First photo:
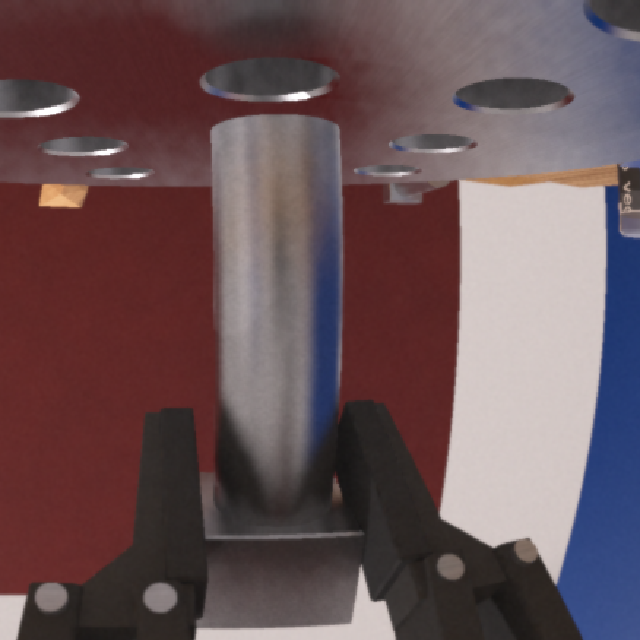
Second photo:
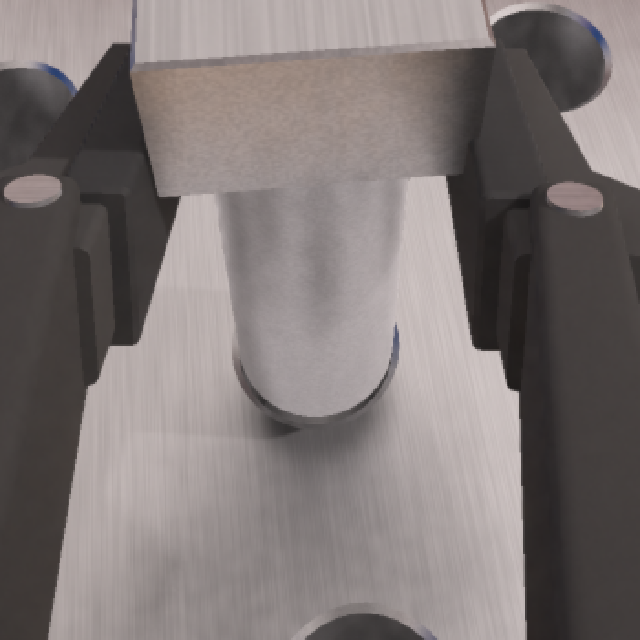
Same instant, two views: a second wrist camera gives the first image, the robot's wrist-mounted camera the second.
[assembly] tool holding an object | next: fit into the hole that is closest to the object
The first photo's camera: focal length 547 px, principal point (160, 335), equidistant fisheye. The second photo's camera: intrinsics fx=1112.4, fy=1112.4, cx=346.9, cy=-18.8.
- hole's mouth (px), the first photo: (270, 82)
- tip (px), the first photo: (275, 130)
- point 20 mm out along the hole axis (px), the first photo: (274, 182)
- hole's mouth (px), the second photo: (315, 343)
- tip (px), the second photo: (316, 339)
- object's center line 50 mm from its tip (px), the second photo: (310, 165)
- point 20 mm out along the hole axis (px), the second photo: (313, 289)
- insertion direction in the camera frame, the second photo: [0.00, 0.65, 0.76]
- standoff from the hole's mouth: 11 mm
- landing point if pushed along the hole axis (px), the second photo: (317, 366)
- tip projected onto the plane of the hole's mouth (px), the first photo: (272, 76)

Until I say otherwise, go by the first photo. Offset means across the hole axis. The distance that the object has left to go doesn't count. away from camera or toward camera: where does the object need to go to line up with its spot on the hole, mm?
away from camera, 4 mm

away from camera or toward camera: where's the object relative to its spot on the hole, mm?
toward camera, 4 mm

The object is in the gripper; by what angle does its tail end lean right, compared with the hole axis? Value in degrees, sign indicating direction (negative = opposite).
0

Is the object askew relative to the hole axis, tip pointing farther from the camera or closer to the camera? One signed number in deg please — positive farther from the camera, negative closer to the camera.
0

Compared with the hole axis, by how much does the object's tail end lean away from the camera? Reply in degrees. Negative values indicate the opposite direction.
0

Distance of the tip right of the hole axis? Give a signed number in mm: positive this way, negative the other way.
1

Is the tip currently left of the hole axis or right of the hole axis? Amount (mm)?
right, 1 mm

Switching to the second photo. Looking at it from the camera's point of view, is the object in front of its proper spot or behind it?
front
